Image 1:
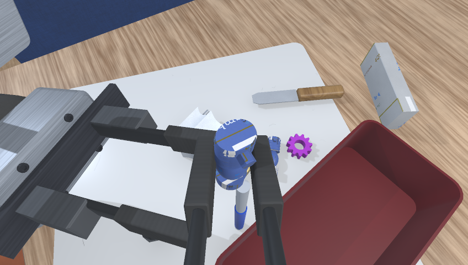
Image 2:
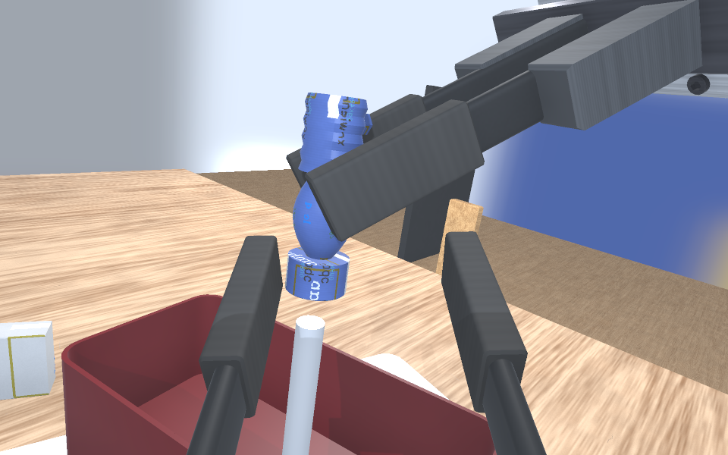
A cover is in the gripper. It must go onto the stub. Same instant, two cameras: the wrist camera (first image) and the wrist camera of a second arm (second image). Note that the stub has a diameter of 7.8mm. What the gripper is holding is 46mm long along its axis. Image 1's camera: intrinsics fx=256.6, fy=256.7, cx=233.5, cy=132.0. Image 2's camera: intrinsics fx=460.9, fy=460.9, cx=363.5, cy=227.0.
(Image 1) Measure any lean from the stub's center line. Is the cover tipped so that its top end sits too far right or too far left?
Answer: right
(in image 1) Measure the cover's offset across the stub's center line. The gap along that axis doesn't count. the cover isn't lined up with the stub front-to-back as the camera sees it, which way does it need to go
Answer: forward, toward the camera
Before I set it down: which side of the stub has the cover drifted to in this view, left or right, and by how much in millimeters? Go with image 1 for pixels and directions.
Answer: Left, 6.7 millimeters
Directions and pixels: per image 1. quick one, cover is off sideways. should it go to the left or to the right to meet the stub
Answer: to the right
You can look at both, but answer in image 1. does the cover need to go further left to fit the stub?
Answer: no
